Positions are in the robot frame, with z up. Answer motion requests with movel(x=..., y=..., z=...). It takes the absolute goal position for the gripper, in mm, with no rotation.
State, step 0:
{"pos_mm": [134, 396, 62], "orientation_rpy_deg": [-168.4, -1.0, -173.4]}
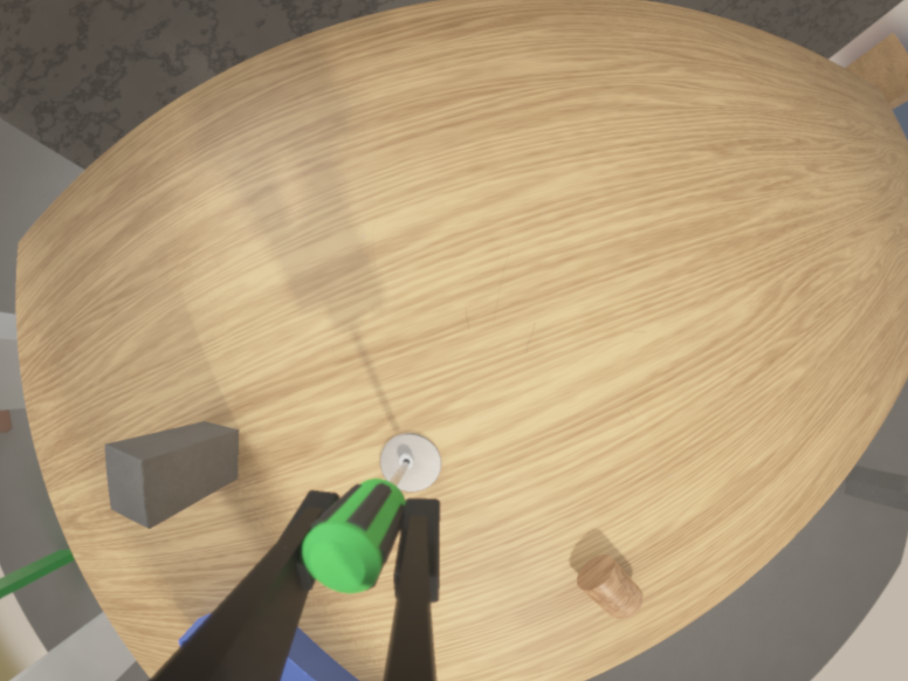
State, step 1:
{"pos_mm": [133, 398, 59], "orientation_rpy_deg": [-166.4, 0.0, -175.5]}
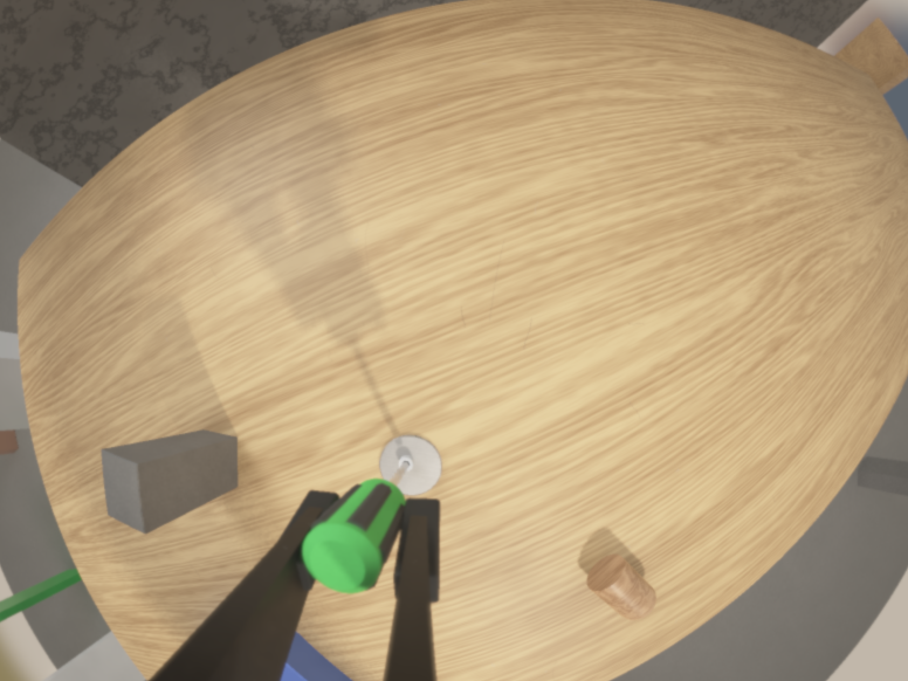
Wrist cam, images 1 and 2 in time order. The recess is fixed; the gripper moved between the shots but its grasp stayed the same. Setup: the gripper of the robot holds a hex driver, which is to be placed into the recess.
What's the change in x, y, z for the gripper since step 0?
[-1, 2, -3]

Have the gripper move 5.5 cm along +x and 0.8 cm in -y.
movel(x=188, y=390, z=59)
